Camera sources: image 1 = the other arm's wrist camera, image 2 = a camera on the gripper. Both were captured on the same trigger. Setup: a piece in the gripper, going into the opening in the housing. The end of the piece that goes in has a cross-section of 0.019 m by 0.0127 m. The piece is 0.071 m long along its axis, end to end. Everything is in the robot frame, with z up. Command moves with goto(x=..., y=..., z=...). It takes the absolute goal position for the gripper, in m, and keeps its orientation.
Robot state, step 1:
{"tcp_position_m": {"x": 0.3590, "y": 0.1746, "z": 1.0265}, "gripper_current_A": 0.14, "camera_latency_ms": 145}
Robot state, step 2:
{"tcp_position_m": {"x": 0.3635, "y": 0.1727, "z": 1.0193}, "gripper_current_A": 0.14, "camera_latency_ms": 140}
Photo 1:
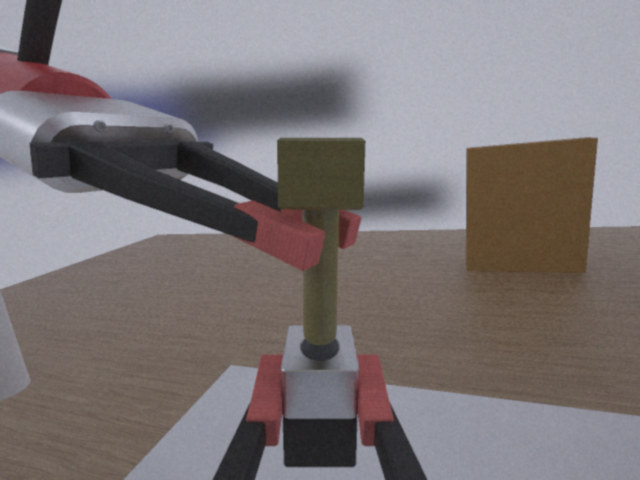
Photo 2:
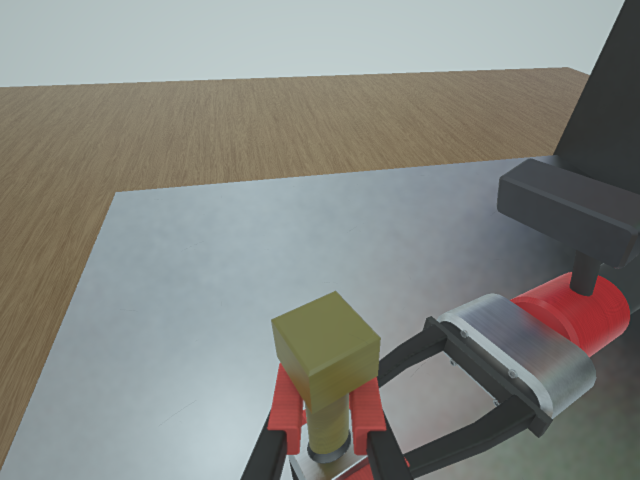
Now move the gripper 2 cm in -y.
goto(x=0.3635, y=0.1527, z=1.0193)

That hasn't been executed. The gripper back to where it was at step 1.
goto(x=0.3590, y=0.1746, z=1.0265)
